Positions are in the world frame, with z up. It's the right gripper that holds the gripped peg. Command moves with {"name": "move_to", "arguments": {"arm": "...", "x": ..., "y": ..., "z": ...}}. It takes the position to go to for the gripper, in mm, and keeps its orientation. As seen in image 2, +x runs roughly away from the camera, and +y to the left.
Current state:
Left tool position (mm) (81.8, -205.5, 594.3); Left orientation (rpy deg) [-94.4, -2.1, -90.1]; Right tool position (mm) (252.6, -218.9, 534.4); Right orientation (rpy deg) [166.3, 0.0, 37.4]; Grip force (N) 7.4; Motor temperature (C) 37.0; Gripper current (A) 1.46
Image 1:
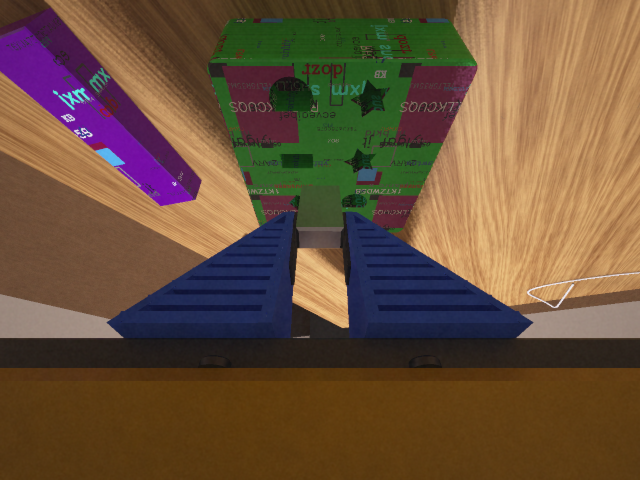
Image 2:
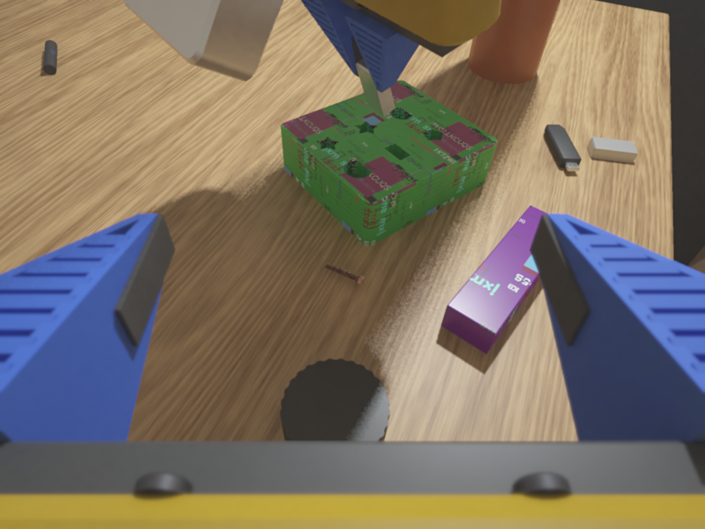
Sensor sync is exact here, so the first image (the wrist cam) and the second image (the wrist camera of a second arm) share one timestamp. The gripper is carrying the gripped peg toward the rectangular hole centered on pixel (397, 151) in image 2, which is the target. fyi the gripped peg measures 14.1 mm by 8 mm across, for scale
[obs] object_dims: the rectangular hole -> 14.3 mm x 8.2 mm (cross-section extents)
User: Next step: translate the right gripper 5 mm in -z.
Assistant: {"name": "move_to", "arguments": {"arm": "right", "x": 252.6, "y": -218.9, "z": 529.4}}

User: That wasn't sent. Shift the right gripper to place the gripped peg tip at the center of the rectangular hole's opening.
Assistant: {"name": "move_to", "arguments": {"arm": "right", "x": 247.8, "y": -229.9, "z": 509.8}}

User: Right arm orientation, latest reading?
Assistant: [166.3, 0.0, 37.4]
